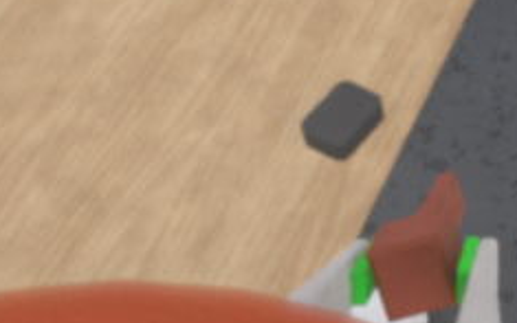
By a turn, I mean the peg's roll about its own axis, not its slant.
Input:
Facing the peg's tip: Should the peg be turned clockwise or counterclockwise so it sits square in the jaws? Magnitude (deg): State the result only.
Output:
Counterclockwise, 16°

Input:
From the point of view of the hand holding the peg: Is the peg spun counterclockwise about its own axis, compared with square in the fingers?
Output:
Yes

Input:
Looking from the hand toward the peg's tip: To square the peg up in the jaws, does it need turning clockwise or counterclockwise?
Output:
Clockwise

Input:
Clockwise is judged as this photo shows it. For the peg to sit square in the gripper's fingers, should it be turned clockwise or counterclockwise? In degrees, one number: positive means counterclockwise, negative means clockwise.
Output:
-16
